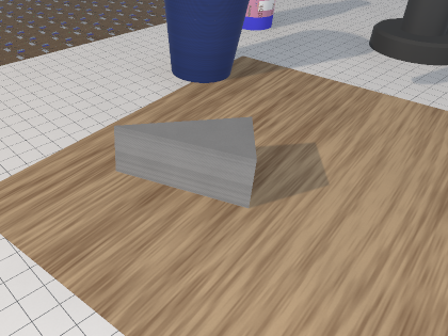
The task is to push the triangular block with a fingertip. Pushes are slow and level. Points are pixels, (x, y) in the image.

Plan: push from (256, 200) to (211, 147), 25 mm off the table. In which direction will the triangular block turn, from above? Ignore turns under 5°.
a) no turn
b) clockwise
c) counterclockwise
c
